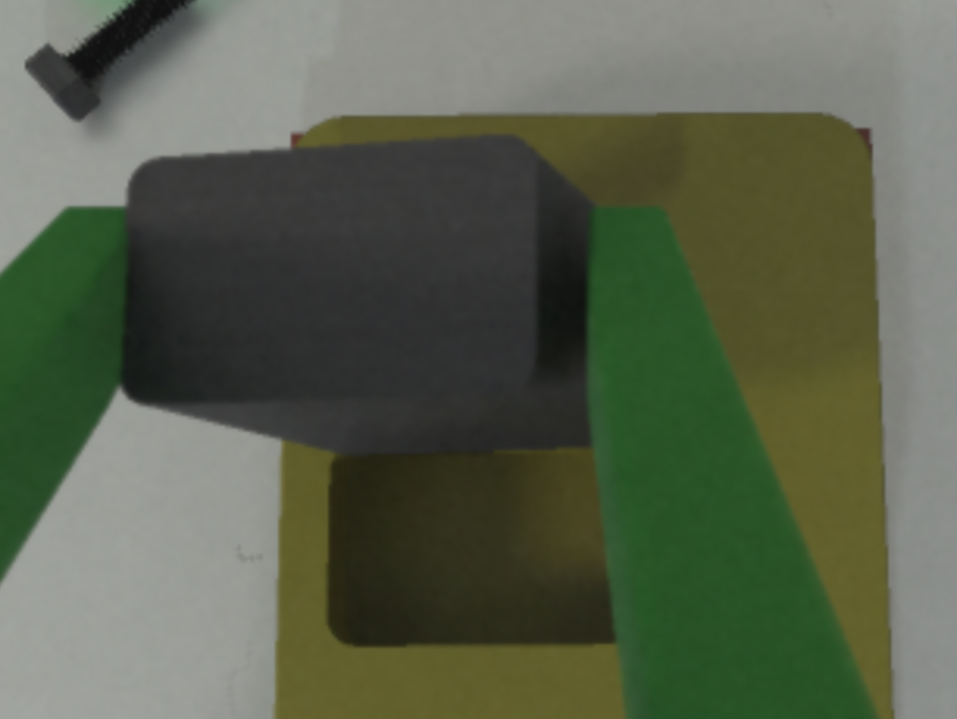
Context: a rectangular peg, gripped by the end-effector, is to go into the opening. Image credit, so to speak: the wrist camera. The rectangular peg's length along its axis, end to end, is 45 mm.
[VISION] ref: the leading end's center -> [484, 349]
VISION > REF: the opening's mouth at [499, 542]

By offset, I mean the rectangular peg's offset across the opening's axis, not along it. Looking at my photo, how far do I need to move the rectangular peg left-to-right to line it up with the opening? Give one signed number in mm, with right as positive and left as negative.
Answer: +1.2 mm
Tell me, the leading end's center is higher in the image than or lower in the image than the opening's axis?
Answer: higher
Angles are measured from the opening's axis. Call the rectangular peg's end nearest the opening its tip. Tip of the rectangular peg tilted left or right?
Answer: Right
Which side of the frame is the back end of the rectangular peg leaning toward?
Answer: Left
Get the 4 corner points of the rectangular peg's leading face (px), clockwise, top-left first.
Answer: [324, 257], [654, 240], [655, 446], [319, 455]
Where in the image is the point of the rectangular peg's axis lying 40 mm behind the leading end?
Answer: [345, 281]
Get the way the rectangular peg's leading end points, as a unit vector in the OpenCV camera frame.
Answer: [0.25, 0.19, 0.95]
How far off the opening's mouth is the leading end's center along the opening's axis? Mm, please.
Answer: Can't tell exactly when looking along the axis: probably 6 to 28 mm. A side view would help.
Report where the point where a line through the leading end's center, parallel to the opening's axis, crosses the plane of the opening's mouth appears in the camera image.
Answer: [490, 363]
